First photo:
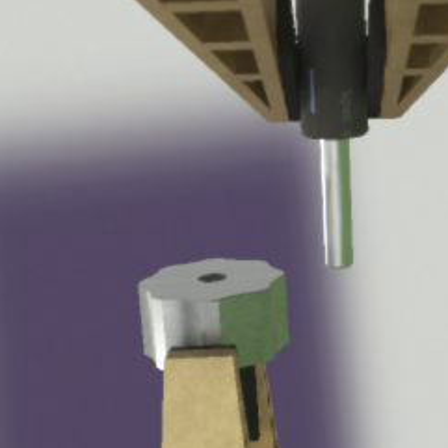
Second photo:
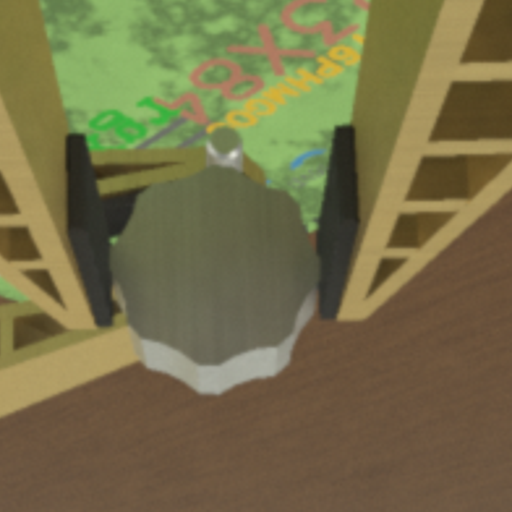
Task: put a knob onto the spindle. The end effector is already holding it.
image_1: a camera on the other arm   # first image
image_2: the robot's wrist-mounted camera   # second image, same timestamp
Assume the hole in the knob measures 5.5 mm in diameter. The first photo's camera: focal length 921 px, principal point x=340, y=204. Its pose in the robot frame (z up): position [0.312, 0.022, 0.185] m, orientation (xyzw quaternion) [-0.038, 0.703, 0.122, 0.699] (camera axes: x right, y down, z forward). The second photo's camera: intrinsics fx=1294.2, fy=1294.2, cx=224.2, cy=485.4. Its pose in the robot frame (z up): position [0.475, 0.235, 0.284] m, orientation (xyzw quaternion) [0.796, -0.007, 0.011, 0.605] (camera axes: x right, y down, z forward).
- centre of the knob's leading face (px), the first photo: x=212, y=277
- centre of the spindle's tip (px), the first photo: x=339, y=266
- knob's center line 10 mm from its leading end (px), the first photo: x=216, y=328
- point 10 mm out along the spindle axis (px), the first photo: x=341, y=316
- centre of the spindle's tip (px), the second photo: x=224, y=140
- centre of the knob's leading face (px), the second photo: x=215, y=299
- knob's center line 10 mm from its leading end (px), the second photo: x=214, y=273
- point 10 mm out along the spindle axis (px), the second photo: x=225, y=107
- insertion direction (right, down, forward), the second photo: [0.00, 0.19, 0.98]
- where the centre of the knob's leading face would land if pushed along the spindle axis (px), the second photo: x=215, y=301
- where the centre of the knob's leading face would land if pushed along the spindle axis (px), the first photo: x=212, y=273
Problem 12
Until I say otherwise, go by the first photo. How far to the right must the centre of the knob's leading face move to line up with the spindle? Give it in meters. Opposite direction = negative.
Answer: +0.024
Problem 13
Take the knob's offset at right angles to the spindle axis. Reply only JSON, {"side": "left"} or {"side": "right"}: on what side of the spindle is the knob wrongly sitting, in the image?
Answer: {"side": "left"}
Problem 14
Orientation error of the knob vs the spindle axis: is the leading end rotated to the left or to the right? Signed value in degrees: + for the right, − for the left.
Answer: -0.5
